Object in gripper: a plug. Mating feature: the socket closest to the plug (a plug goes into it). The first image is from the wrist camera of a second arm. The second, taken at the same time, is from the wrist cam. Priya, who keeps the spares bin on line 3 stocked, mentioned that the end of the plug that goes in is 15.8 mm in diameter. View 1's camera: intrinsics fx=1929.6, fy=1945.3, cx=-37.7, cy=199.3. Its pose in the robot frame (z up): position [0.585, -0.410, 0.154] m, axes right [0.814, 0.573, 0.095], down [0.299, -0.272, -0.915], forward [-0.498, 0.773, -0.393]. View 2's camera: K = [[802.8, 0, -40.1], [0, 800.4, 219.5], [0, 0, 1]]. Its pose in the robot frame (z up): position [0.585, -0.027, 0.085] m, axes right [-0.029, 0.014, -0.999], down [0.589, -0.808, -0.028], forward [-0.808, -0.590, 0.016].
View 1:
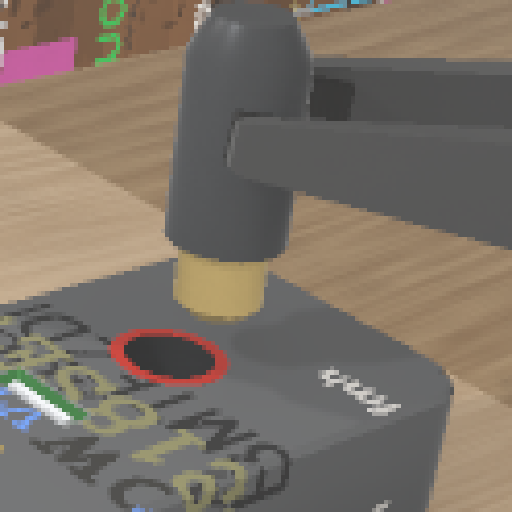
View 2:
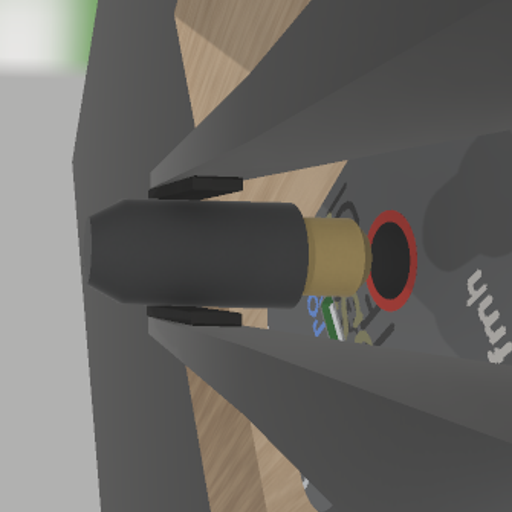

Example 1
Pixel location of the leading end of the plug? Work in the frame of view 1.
(216, 309)
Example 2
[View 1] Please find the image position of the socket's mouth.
(169, 356)
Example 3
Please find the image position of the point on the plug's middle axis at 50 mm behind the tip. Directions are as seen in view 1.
(251, 38)
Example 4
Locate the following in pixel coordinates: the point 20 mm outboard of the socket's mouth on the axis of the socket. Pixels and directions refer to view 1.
(185, 253)
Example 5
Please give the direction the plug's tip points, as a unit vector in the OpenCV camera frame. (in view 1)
[-0.07, 0.92, 0.40]
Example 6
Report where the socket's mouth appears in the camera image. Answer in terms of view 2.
(389, 260)
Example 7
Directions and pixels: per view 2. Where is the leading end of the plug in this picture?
(359, 257)
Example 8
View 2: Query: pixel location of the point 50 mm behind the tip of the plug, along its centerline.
(107, 250)
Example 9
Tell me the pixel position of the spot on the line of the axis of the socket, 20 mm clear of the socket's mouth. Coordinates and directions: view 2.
(292, 257)
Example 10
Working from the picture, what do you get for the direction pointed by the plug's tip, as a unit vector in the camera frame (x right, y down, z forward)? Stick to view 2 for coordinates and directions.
[1.00, 0.03, -0.04]
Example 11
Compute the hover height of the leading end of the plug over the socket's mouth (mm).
9.6 mm
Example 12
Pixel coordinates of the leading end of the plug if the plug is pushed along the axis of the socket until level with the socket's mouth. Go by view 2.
(407, 259)
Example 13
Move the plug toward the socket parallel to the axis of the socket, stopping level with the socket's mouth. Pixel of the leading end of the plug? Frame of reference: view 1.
(208, 357)
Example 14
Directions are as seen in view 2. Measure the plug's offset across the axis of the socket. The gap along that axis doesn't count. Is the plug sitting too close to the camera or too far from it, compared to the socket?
Too close
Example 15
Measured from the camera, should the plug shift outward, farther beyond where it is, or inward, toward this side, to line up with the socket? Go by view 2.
Outward
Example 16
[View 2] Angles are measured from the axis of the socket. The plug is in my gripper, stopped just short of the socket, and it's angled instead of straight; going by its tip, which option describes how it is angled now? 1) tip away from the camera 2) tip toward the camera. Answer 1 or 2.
2
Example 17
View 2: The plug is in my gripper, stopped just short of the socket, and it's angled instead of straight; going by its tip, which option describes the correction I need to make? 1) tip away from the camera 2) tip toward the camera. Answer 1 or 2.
1
